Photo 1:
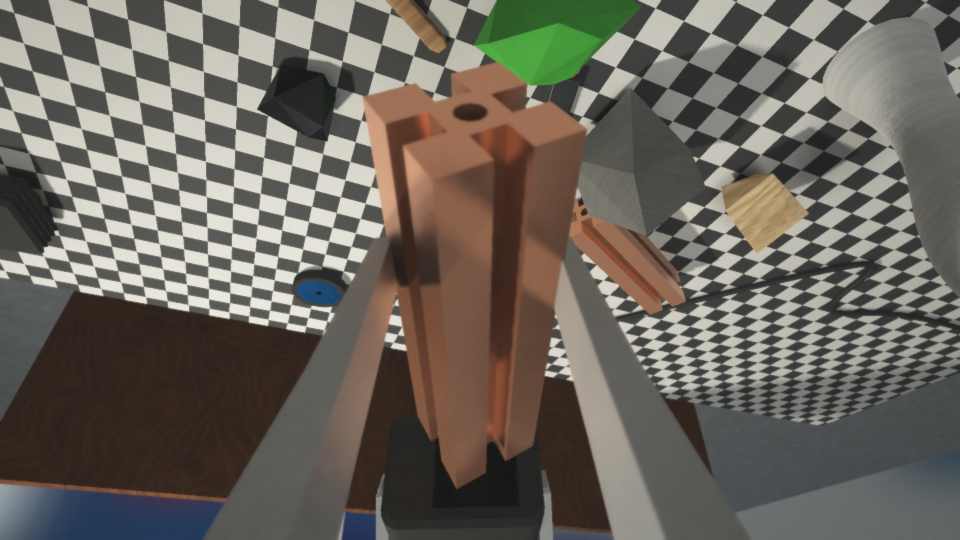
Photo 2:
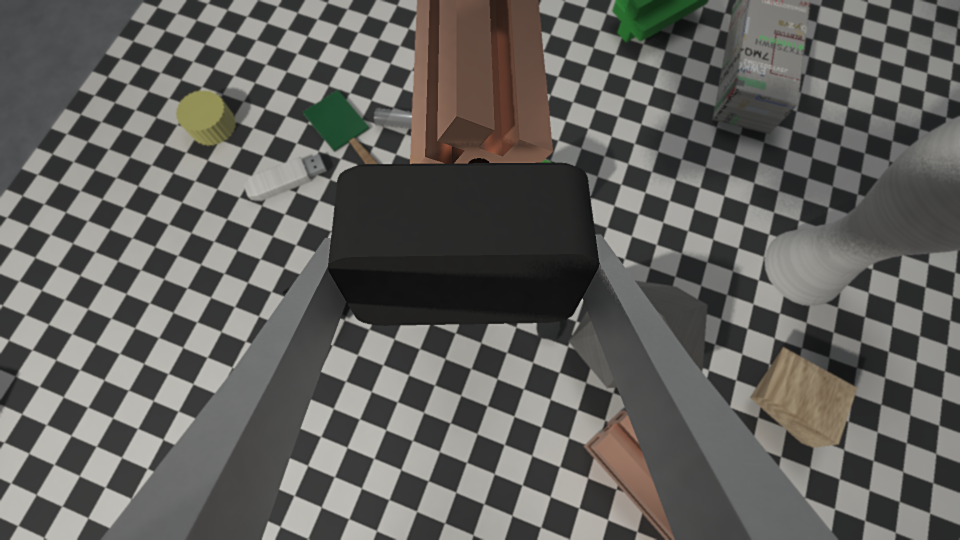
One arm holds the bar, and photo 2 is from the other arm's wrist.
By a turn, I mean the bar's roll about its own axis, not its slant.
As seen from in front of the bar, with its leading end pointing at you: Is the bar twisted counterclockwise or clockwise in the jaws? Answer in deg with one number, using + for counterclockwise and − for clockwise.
-29

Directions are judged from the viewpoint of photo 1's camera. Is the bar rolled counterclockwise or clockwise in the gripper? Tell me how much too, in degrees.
29° counterclockwise

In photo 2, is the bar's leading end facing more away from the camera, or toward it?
Toward
